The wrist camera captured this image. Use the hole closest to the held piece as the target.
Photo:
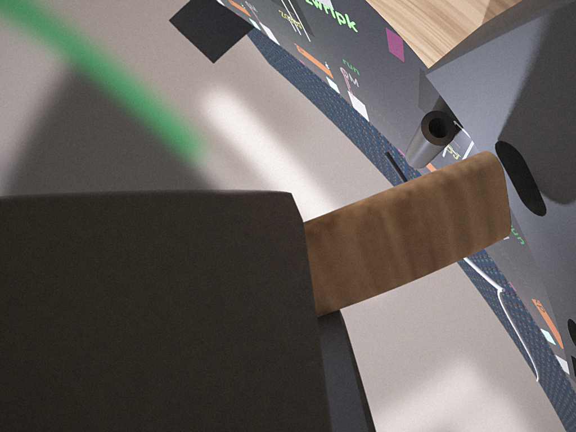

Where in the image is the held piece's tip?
[497, 194]
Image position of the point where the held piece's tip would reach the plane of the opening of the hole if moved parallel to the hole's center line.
[513, 177]
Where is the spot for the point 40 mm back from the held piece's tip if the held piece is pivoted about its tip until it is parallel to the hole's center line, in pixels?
[372, 304]
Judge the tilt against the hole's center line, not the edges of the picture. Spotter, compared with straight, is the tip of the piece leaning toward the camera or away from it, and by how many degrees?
Away from the camera, 10°
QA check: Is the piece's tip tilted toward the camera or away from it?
The tip is tilted 10° away from the camera.
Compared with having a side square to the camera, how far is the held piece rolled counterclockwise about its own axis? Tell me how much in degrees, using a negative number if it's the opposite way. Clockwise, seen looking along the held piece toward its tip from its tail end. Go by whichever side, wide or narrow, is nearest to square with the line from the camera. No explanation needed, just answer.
-27
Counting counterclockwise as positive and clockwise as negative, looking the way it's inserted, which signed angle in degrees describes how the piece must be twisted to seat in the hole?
4°
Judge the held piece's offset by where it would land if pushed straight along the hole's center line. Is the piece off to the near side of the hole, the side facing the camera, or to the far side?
far
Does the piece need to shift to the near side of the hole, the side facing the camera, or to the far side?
near
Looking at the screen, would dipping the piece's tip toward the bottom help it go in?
No
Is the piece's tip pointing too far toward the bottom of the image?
Yes
